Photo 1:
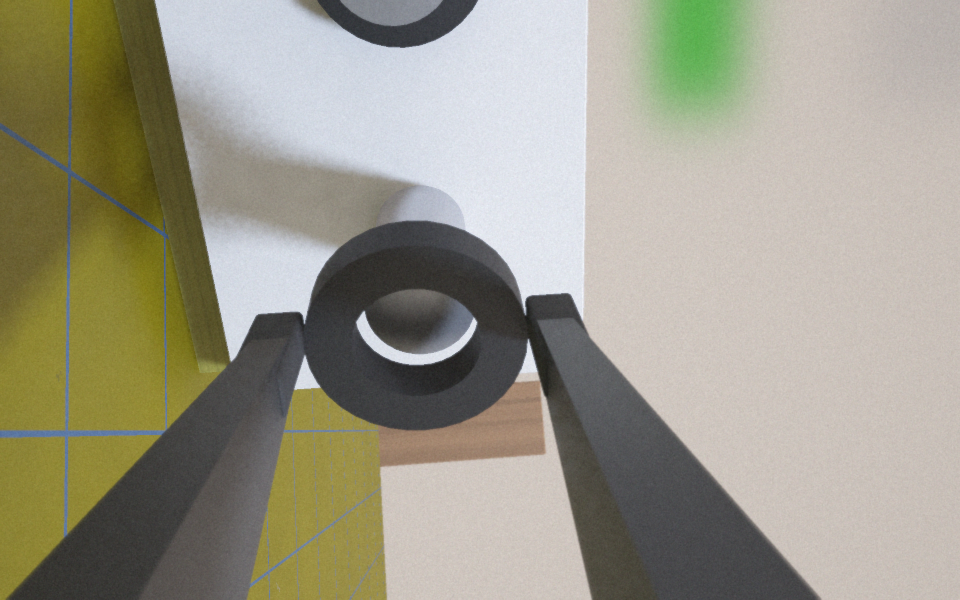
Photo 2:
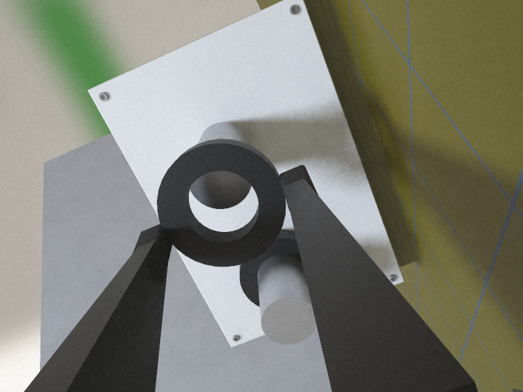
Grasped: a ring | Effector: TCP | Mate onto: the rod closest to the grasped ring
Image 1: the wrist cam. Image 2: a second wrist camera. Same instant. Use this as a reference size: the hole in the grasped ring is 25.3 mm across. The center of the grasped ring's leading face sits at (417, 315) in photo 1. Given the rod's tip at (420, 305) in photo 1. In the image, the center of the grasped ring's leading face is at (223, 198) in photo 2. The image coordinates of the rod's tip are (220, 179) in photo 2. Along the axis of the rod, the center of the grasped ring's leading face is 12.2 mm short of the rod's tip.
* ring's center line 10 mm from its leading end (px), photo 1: (416, 342)
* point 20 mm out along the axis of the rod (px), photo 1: (419, 350)
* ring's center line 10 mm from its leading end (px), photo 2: (221, 206)
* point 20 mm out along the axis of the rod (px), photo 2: (217, 197)
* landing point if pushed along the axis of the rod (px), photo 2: (224, 187)
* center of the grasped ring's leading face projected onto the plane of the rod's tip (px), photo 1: (417, 290)
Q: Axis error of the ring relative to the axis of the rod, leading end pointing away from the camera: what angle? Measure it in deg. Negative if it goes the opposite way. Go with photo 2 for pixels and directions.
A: 5
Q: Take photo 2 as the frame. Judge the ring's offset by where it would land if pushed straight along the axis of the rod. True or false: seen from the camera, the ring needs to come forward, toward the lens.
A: True
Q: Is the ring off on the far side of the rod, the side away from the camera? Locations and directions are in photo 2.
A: Yes
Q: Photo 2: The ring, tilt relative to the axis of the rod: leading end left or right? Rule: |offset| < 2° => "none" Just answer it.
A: right
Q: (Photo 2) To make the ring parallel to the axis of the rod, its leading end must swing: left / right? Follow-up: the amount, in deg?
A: left, 3°
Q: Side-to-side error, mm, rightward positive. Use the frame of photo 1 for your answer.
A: -0.6 mm
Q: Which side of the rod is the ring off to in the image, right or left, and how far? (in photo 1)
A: Left, 0.6 mm
